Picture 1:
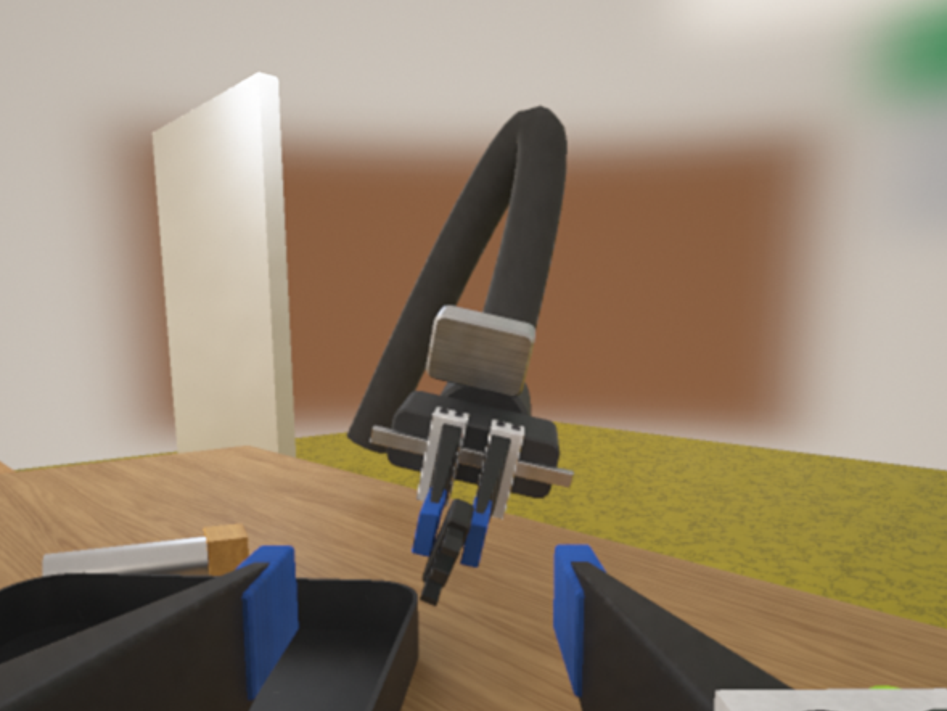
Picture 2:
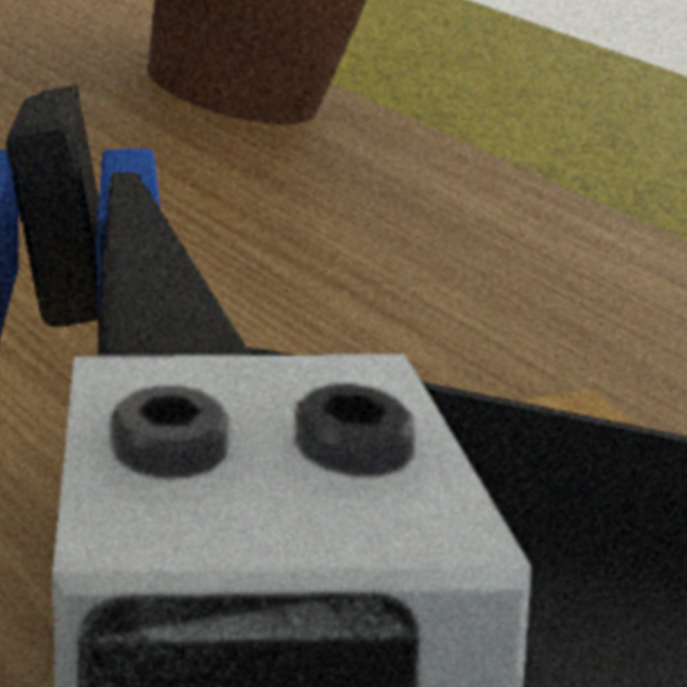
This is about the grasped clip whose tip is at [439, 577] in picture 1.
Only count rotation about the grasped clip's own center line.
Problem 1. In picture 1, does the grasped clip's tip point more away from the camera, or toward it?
Toward
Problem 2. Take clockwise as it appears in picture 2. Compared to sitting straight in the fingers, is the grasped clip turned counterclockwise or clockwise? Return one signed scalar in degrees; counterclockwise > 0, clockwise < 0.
10
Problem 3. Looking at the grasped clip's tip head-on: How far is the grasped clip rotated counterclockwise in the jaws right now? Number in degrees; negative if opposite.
-10
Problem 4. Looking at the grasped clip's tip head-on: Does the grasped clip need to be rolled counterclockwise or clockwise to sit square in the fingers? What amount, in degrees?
Counterclockwise, 10 degrees
